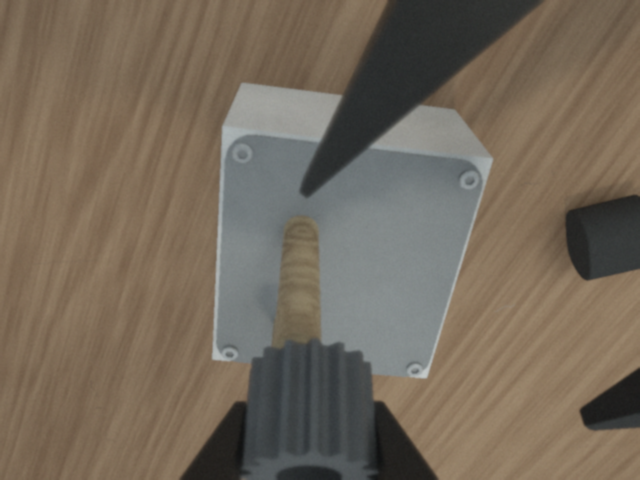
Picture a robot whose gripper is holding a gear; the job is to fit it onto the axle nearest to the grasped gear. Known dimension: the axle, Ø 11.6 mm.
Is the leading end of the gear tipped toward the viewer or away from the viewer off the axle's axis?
Toward
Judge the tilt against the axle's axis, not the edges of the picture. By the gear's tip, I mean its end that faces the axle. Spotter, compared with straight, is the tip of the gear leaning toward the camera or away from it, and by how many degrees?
Toward the camera, 19°
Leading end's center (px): (310, 370)
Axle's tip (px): (297, 356)
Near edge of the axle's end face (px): (297, 341)
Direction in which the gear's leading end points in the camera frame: [0.00, -0.75, 0.66]
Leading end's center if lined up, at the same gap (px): (296, 369)
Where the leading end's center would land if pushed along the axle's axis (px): (310, 356)
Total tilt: 19 degrees
